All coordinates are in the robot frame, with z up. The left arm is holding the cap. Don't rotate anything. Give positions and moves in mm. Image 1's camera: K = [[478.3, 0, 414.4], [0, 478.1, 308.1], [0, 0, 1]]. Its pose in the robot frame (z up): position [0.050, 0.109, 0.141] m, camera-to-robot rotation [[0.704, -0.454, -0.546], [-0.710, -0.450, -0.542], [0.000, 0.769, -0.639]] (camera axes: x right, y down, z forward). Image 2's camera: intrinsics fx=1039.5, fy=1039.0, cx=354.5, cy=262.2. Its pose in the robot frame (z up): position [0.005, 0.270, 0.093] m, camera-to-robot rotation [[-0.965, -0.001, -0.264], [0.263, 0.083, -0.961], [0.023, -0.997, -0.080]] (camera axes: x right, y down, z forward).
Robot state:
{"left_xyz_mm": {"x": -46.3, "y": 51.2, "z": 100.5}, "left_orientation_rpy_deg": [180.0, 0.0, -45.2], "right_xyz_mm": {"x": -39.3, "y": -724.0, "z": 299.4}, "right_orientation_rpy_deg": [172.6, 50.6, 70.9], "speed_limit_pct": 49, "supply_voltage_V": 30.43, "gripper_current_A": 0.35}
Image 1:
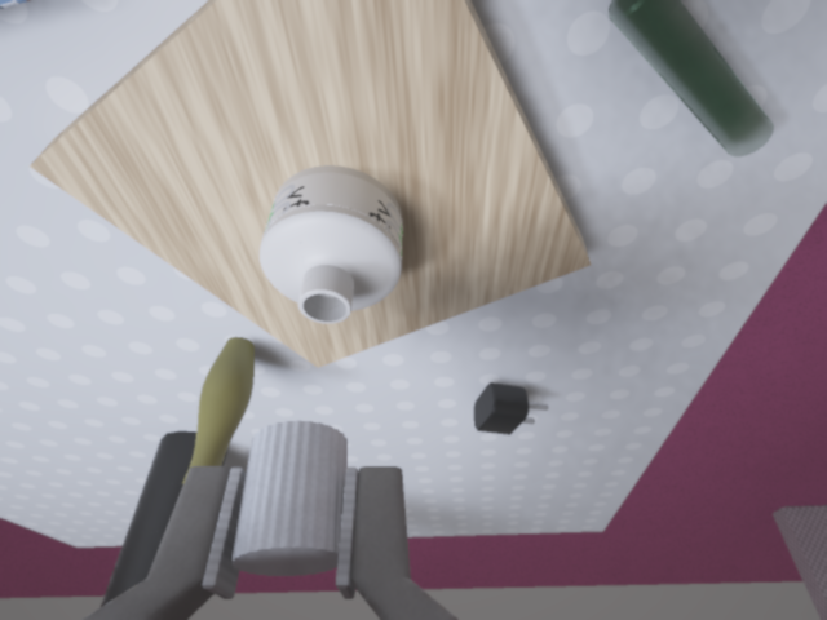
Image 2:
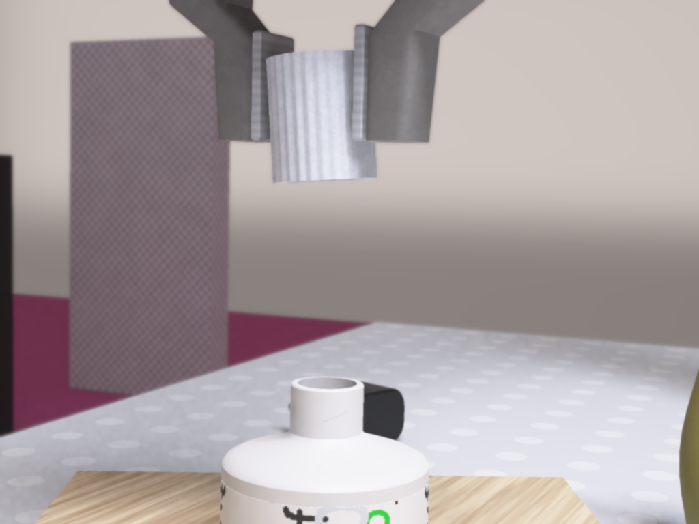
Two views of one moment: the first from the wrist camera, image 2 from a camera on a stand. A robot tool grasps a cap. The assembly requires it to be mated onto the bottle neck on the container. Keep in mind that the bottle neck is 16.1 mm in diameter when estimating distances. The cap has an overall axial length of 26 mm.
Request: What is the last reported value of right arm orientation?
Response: [172.6, 50.6, 70.9]
